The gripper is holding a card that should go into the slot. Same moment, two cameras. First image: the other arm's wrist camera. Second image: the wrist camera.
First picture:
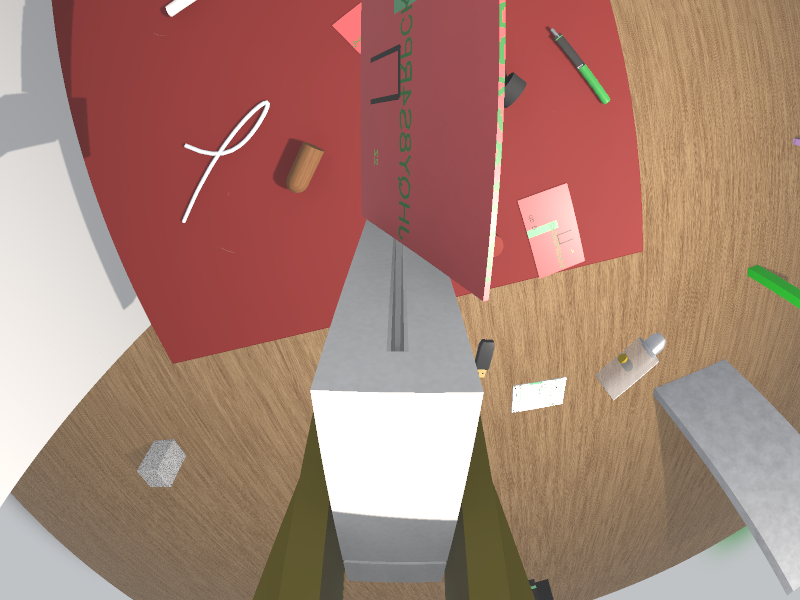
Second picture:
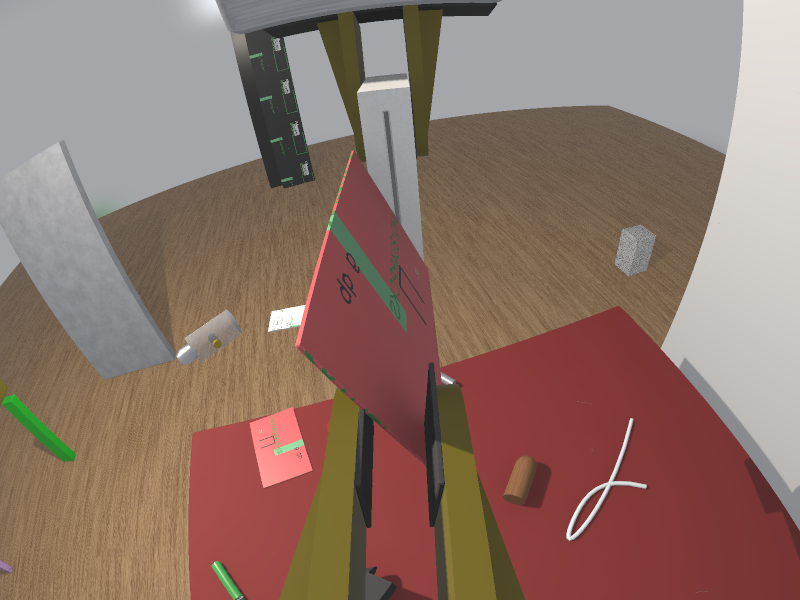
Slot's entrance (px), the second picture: (394, 189)
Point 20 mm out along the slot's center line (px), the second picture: (394, 216)
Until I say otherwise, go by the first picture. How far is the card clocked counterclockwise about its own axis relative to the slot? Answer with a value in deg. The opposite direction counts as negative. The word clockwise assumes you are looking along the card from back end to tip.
23.1
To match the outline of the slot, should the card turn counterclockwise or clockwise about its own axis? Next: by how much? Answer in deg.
Clockwise, 23.1 degrees
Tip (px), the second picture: (393, 214)
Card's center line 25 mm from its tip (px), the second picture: (393, 252)
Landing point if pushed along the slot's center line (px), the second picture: (393, 214)
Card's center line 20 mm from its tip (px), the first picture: (407, 141)
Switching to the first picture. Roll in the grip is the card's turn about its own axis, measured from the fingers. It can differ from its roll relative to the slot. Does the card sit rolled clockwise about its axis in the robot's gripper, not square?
No
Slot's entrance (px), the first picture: (398, 262)
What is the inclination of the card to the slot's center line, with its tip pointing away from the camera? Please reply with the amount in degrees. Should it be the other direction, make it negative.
0.0
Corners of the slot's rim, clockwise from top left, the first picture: (396, 224), (402, 224), (404, 345), (390, 344)
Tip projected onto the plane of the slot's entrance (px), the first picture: (406, 246)
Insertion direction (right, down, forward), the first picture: [-0.01, 0.90, 0.44]
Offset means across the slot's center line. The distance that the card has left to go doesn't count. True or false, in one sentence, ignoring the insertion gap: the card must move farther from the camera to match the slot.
False, it must not move farther from the camera.
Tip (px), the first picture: (406, 245)
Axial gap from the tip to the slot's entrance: 0.2 mm
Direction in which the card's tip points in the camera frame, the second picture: [-0.01, -0.64, 0.77]
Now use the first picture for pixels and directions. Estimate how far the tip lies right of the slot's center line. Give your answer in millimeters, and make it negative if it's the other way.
1.3
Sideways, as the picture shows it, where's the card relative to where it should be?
Too far right
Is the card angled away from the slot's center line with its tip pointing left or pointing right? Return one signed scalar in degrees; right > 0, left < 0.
0.3
